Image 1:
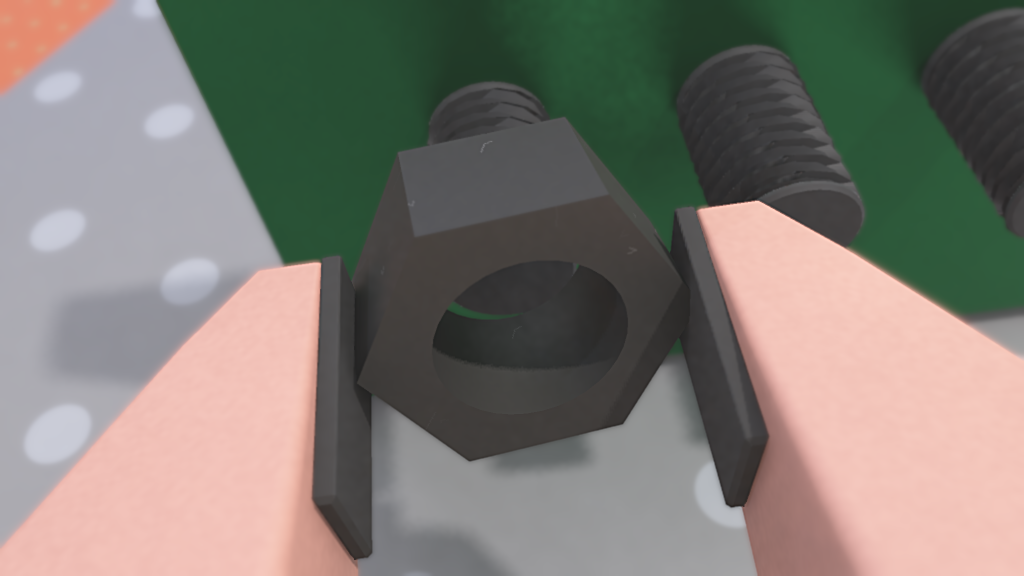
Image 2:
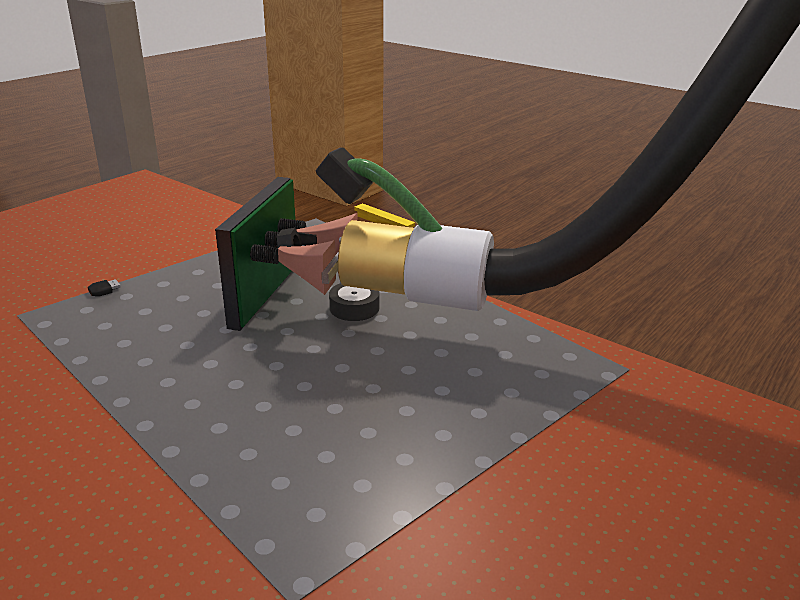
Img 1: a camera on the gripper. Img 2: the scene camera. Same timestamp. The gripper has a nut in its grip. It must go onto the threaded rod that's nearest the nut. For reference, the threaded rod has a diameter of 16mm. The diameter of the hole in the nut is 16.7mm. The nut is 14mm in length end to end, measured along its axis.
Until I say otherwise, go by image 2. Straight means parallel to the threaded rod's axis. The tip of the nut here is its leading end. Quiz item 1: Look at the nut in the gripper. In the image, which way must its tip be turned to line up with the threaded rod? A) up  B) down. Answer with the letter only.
A

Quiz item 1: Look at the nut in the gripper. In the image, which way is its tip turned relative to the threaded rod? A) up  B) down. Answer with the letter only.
B

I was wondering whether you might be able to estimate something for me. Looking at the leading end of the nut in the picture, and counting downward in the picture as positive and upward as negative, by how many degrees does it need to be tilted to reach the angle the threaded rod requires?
-15°

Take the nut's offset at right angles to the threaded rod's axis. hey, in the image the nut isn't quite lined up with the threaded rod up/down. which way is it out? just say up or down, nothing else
up

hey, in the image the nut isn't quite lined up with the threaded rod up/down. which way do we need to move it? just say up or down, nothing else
down

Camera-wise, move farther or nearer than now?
Farther

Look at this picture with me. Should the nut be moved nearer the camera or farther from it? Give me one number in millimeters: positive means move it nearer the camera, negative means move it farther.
-5 mm
